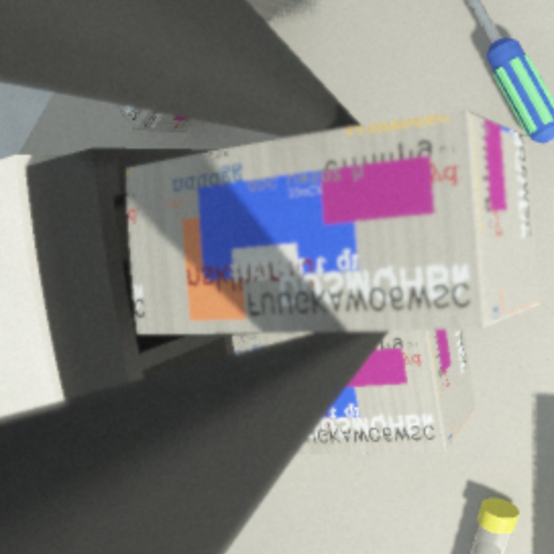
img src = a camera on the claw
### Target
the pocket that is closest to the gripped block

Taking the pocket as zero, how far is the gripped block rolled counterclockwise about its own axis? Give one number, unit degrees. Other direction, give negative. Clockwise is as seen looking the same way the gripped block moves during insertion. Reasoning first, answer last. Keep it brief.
Across its tip, its midline runs from [178, 175] to [188, 321]
Matched to the pocket, that would run from [173, 175] to [192, 320]
So it's rolled about 5° clockwise
Answer: -5
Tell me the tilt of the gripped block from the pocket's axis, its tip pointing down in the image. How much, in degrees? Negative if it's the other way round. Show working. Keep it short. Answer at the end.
Tip at [182, 248]
50 mm back along its center line: [370, 230]
If it were straight, that would be at [380, 220]
The difference has a component of 9.3 px down in the image
At about 5.02 px/mm, that's 9.3 / 5.02 = 1.9 mm
Its rear end leans asin(1.9 / 50) = 2° that way, so its tip points up in the image
Answer: -2
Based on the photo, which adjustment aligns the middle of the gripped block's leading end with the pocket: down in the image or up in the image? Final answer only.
down
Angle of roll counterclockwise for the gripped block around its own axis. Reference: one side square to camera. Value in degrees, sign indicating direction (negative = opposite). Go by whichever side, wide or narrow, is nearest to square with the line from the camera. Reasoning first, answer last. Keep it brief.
Across its tip, its midline runs from [178, 175] to [188, 321]
Square to the camera, that would run from [176, 175] to [189, 321]
So it's rolled about 2° clockwise
Answer: -2
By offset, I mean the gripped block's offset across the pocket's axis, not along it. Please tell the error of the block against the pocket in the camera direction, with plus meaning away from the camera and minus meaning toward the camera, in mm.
-7.8 mm
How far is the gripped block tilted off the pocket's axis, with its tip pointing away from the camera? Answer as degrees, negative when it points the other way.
6
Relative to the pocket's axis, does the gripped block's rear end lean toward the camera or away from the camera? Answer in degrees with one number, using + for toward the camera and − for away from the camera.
6
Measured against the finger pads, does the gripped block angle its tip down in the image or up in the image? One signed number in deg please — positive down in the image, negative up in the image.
-2
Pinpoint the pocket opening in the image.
[170, 264]
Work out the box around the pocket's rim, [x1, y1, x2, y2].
[112, 188, 221, 354]
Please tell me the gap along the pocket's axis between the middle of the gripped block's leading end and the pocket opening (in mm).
10.1 mm
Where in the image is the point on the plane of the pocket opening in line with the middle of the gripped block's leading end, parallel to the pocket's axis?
[149, 253]
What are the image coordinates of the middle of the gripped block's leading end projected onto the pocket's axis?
[203, 260]
